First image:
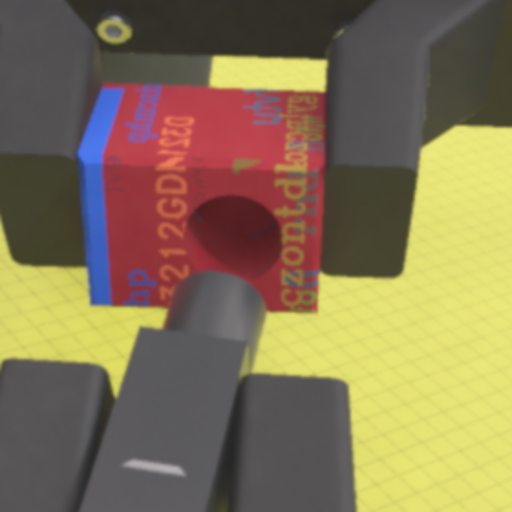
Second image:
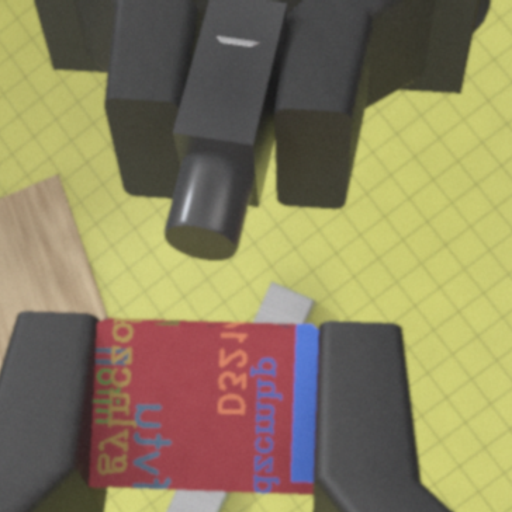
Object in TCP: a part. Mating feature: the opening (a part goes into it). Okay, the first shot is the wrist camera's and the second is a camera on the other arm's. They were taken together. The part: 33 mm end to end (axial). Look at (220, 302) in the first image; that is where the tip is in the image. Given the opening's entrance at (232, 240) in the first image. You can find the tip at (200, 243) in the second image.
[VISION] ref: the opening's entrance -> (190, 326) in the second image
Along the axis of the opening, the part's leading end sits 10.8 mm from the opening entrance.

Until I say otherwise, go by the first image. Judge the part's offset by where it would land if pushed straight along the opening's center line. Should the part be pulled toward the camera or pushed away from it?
pulled
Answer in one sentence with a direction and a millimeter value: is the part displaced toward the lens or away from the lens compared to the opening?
It is displaced 1.3 mm away from the lens.
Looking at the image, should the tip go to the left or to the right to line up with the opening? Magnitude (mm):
0.5 mm right
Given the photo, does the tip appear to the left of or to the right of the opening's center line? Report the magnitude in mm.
0.5 mm left
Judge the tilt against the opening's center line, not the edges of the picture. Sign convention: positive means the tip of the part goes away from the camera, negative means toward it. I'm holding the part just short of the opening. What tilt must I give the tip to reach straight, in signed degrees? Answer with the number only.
18
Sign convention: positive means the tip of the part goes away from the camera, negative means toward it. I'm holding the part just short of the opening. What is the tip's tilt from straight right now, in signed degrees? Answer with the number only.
-18
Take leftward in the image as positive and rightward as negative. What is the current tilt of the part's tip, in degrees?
-6°
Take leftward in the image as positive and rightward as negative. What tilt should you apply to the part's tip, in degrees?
6°
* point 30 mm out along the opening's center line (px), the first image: (213, 403)
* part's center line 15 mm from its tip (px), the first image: (187, 419)
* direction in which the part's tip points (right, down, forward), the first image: [0.17, -0.79, 0.59]
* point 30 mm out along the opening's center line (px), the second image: (200, 94)
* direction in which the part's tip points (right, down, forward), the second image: [-0.19, 0.92, -0.36]
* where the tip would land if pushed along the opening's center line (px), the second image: (196, 327)
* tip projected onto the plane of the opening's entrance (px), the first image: (226, 250)
